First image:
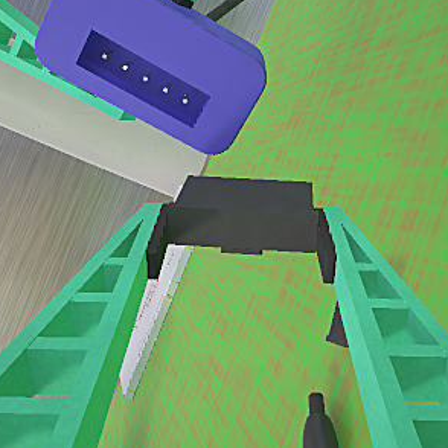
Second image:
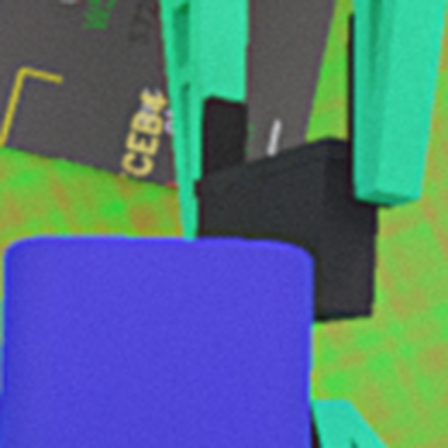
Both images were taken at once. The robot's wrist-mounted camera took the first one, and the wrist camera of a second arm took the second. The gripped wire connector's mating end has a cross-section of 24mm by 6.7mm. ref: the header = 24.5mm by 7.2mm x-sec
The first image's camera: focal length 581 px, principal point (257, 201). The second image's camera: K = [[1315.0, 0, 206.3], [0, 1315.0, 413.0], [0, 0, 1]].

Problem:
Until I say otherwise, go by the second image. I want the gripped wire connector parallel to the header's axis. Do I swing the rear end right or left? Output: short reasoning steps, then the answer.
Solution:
Leading end at (276, 323)
10 mm back along its center line: (281, 227)
If it were straight, that would be at (277, 228)
The difference has a component of 3.7 px right
At about 9.67 px/mm, that's 3.7 / 9.67 = 0.4 mm
Its rear end leans asin(0.4 / 10) = 2° that way, so its leading end points left
=> left
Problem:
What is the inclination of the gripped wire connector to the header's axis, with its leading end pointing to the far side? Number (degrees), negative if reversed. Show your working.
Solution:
Leading end at (276, 323)
10 mm back along its center line: (281, 227)
If it were straight, that would be at (277, 228)
The difference has a component of 1.7 px to the near side
At about 2.49 px/mm, that's 1.7 / 2.49 = 0.7 mm
Its rear end leans asin(0.7 / 10) = 4° that way, so its leading end points to the far side
=> 4
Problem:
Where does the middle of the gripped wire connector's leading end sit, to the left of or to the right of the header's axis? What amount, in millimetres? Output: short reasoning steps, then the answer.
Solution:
Leading end at (276, 323), header at (199, 300)
Gap along the axis ≈ 3.4 mm
Pushed straight in, it lands at (275, 356)
Its miss has a component of 75.7 px right
Scale that way ≈ 10.87 px/mm
Offset = 75.7 / 10.87 = 7.0 mm
=> 7.0 mm right
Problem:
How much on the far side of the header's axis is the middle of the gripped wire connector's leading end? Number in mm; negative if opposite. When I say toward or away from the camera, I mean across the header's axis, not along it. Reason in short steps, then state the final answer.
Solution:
The second image: leading end at (276, 323), header at (199, 300)
The first image: leading end at (249, 194), header at (144, 80)
Let g be the gap along the axis, d the offset away from the second image's camera, and s the offset to the right in the second image
s ≈ 7.0 mm
In the second image it looks -2.2 mm out along the axis: 0.98 g - 0.2 d + 0.01 s = -2.2
In the first image it looks 29.0 mm across the axis (right is positive): 0.99 d + 0.16 s = 29.0
Solving: g = 3.4 mm, d = 28.2 mm
=> 28.2
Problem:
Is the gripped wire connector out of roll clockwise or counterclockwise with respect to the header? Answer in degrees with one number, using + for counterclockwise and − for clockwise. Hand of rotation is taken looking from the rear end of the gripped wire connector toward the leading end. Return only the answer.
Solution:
28
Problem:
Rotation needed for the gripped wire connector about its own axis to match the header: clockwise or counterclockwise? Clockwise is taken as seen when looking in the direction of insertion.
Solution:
clockwise
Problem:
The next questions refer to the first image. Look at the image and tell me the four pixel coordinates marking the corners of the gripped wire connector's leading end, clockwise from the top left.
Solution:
(188, 174), (312, 181), (309, 213), (188, 206)
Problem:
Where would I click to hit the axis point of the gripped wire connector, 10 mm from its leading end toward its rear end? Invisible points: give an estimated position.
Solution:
(245, 214)
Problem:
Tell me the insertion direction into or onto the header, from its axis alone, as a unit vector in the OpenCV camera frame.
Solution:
[-0.01, -0.39, 0.92]
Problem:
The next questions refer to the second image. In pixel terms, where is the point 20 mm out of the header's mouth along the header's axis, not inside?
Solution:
(204, 63)
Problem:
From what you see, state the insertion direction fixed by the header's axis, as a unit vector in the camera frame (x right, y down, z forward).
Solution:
[-0.02, 0.99, -0.11]
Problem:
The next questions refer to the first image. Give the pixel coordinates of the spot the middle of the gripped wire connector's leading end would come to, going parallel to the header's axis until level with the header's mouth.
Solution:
(249, 187)
